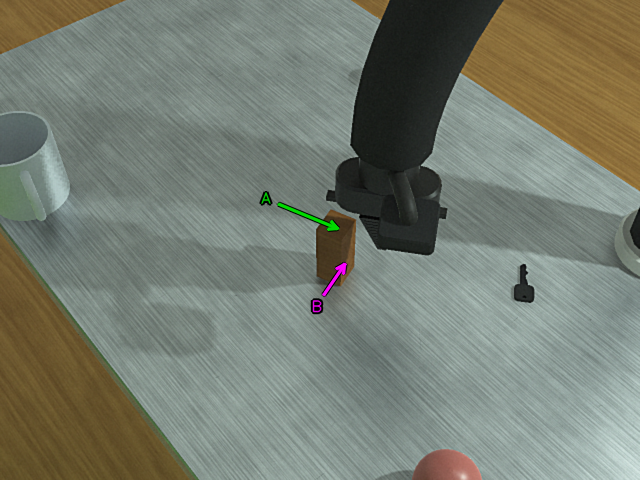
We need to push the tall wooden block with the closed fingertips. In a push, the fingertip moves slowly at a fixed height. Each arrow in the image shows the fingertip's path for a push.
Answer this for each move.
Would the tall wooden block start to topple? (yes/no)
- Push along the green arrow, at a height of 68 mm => yes
